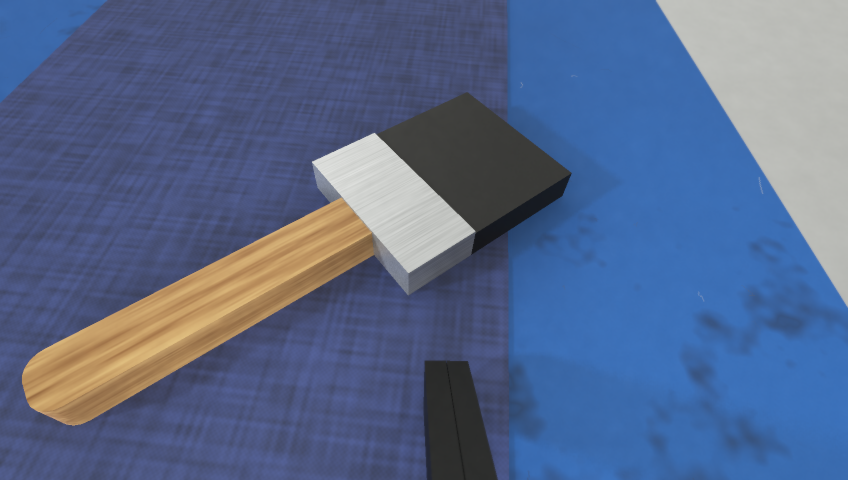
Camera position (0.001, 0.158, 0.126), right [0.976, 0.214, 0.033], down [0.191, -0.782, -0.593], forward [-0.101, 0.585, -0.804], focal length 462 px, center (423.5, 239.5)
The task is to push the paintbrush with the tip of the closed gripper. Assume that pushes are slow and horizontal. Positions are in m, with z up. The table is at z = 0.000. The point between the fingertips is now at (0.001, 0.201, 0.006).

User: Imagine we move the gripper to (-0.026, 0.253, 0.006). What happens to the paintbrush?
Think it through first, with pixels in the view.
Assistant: The push goes from (445, 382) to (394, 217).
In the view, it goes mostly up.
The center of mass is at (374, 216).
The push's line passes right of the center of mass.
Pushing up, right of the center of mass, turns it counterclockwise.
Answer: It slides, and turns counterclockwise by about 10° (seen from above).

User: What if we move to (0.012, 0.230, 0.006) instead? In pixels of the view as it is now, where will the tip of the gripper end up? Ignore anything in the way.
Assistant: (499, 298)
